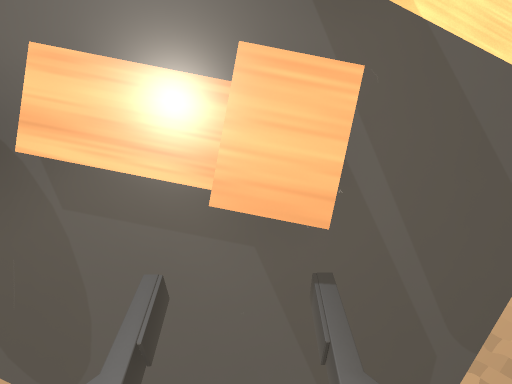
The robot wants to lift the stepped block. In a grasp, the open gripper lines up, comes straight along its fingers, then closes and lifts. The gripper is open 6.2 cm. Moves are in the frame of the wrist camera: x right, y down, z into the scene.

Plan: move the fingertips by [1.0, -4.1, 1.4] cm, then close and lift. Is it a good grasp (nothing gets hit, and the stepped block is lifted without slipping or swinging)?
Yes.

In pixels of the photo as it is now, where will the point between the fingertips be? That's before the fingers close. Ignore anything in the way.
[260, 190]

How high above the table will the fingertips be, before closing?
3.3 cm

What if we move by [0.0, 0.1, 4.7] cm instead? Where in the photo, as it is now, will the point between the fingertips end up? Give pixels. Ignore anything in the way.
[243, 262]

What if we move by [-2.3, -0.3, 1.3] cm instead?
[190, 271]

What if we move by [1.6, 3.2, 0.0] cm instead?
[276, 359]

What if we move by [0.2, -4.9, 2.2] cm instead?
[244, 175]

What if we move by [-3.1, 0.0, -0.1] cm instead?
[166, 286]

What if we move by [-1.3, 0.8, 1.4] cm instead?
[213, 293]
